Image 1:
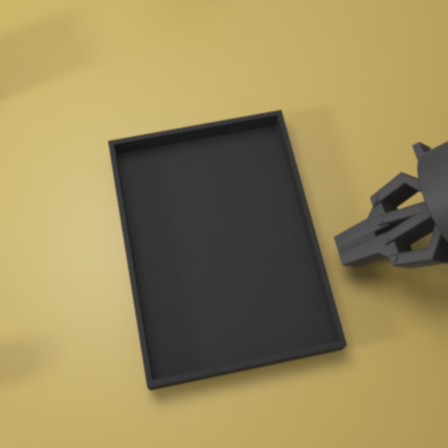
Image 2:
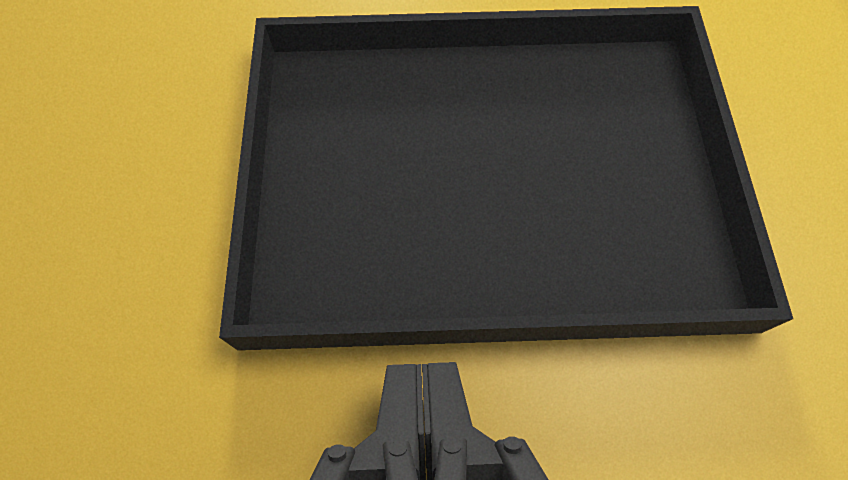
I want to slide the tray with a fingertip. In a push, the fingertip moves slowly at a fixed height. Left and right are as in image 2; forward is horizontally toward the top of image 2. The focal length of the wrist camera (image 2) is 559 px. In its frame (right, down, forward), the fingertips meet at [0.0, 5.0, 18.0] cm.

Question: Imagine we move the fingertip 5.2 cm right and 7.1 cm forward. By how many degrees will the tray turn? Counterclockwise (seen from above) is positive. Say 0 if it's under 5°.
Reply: 17
